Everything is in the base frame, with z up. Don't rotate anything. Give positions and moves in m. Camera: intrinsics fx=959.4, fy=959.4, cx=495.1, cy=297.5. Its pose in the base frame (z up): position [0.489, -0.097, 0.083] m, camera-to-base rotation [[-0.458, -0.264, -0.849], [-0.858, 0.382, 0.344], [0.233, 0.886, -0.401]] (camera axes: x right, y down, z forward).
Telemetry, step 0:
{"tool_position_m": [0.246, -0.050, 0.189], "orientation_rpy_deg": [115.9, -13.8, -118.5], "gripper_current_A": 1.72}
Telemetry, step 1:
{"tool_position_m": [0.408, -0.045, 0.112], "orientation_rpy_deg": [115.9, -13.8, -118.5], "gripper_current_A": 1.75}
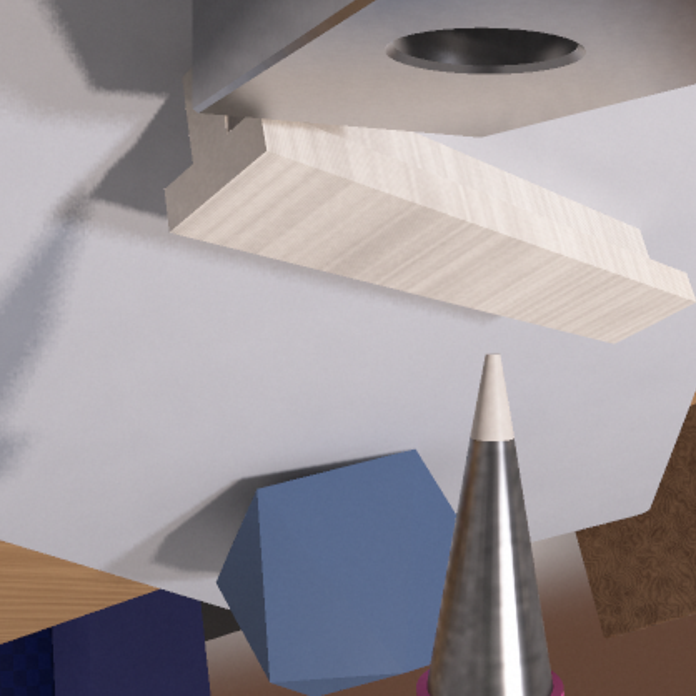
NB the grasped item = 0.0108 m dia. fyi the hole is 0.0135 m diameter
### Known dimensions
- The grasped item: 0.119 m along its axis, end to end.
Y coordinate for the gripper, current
-0.045
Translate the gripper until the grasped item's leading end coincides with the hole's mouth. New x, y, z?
[0.414, -0.053, 0.093]
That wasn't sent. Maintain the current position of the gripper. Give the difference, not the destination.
[0.000, 0.000, 0.000]
